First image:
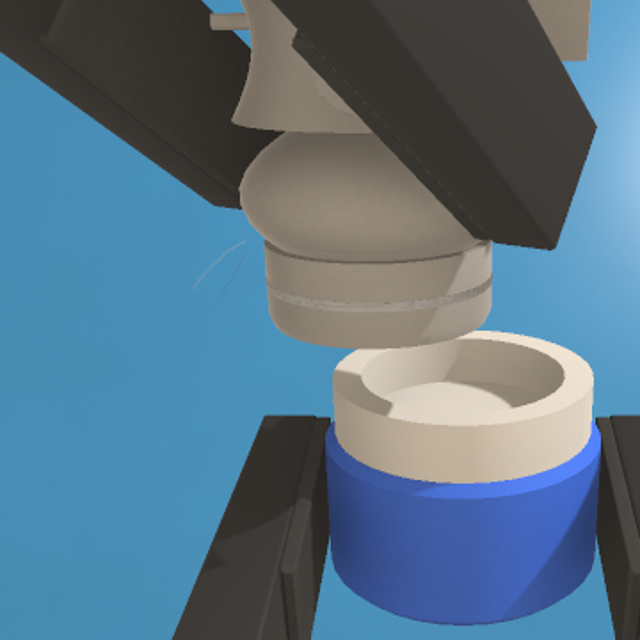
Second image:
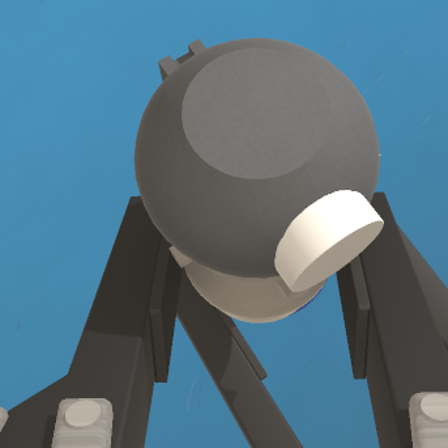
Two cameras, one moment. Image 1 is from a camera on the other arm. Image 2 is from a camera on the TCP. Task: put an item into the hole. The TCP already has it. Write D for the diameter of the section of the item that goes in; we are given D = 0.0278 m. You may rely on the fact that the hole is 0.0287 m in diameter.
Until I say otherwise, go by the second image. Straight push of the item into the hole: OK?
No. Shift the item 0.09 cm to the right and 1.55 cm away from the viewer. Then guide it straight in.
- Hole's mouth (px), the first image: (463, 372)
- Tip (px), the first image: (381, 316)
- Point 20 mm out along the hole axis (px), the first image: (463, 232)
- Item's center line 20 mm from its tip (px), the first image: (375, 155)
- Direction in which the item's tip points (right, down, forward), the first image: [0.01, 0.94, 0.34]
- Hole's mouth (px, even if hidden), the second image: (265, 217)
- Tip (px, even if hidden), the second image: (258, 263)
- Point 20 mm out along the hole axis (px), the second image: (268, 187)
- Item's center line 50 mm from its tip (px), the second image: (257, 172)
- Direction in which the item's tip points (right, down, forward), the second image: [0.00, 0.45, 0.89]
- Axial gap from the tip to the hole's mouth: 1.21 cm
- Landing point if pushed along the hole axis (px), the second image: (257, 277)
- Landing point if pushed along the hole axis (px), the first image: (384, 404)
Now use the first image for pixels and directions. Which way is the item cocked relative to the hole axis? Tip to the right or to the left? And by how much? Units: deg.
0°
